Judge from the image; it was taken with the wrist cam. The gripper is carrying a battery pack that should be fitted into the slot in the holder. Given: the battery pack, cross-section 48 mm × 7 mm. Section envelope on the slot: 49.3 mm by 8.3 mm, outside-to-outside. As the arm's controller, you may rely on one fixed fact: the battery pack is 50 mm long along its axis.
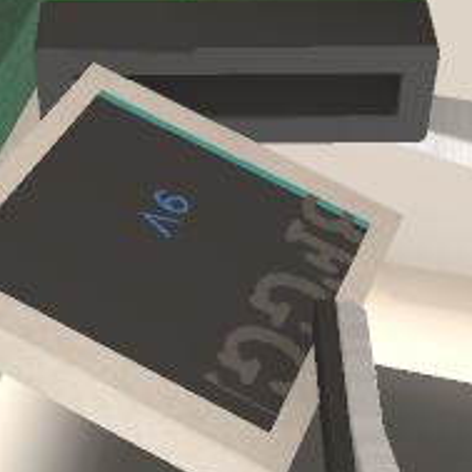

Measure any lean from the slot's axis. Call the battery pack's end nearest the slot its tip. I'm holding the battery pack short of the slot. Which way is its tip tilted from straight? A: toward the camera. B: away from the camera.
B

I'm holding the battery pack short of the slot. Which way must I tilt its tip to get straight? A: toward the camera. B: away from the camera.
A

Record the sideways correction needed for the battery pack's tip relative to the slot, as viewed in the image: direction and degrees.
Left, 23°

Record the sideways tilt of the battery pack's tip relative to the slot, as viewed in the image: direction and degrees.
Right, 23°

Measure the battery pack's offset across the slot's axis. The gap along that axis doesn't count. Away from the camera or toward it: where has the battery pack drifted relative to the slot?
Toward it

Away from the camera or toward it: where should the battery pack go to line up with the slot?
Away from it

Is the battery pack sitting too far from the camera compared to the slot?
No

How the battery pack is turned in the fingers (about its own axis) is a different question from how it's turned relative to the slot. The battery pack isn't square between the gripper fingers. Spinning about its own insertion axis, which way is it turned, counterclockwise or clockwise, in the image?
clockwise

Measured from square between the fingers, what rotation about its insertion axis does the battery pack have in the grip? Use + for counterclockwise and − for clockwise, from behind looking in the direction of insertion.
-16°

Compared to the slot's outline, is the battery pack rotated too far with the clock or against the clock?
with

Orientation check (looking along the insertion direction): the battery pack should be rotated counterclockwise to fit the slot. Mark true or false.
True

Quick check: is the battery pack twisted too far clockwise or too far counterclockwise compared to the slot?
clockwise
